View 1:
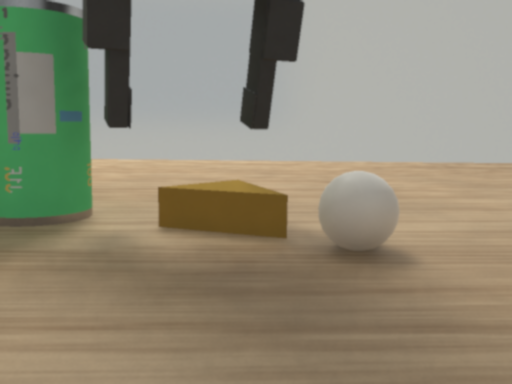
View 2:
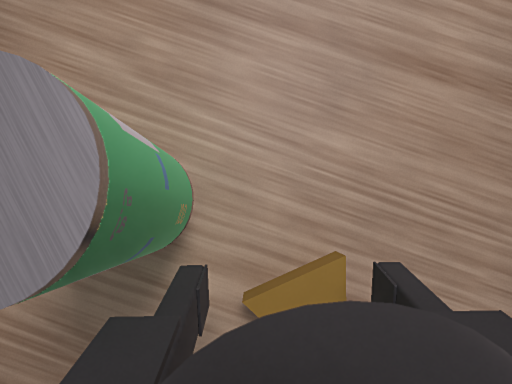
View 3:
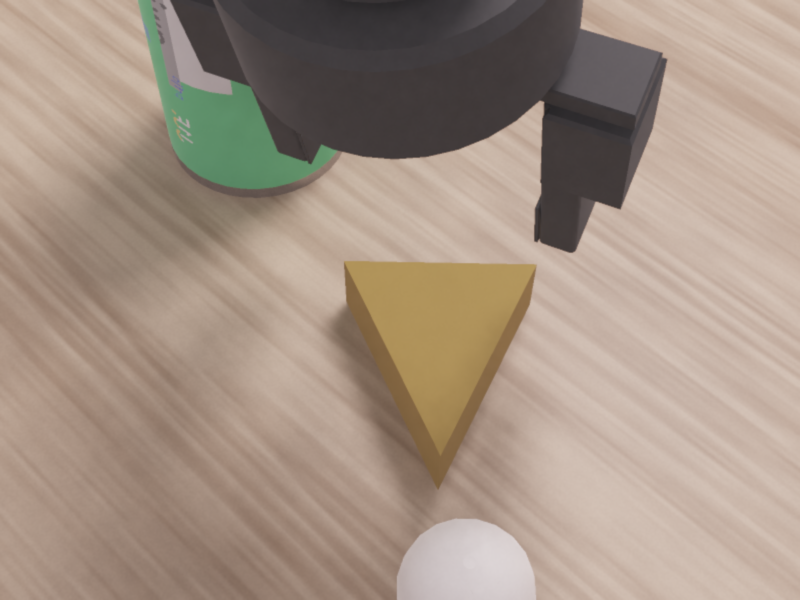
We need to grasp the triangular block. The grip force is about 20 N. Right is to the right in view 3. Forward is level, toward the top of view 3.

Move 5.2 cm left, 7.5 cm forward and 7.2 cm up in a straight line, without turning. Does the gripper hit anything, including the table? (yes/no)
yes
